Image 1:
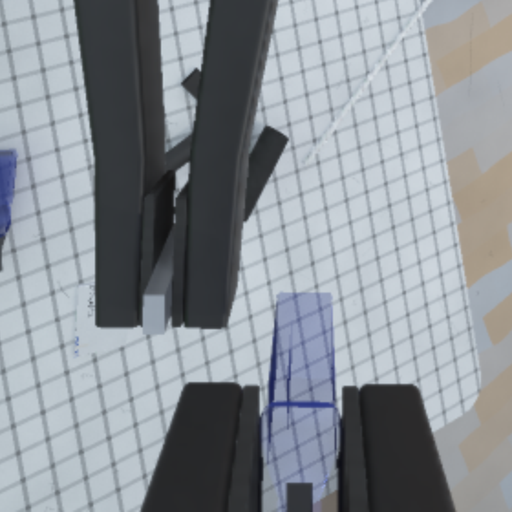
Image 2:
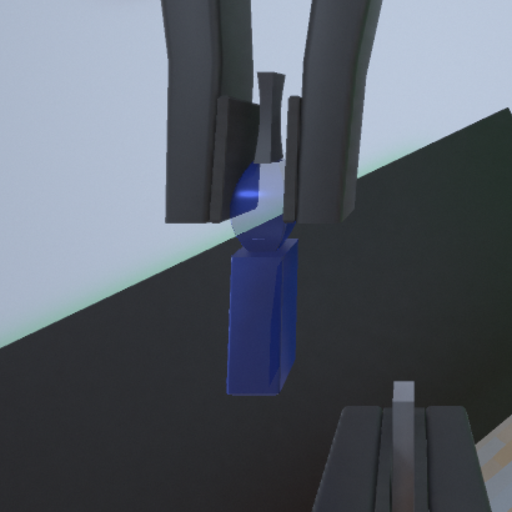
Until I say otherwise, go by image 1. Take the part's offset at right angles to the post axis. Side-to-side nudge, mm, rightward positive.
-23.7 mm
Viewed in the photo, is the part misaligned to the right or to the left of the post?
Right
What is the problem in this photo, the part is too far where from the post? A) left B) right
B
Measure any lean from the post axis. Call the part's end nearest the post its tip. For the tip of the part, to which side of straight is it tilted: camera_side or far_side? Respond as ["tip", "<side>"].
["tip", "far_side"]
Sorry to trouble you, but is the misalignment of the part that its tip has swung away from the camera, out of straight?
Yes
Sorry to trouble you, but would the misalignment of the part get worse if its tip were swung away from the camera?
Yes
